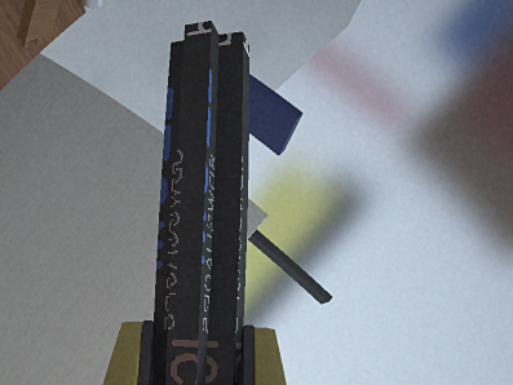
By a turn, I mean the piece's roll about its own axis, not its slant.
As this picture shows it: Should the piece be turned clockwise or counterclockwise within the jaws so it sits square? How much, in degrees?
19 deg clockwise
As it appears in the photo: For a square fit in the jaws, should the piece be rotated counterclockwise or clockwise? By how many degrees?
19 deg clockwise
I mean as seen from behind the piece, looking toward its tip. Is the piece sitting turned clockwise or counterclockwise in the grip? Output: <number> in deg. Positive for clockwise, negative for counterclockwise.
-19
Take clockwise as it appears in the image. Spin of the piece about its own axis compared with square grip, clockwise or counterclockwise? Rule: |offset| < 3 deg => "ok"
counterclockwise
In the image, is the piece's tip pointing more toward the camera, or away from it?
away
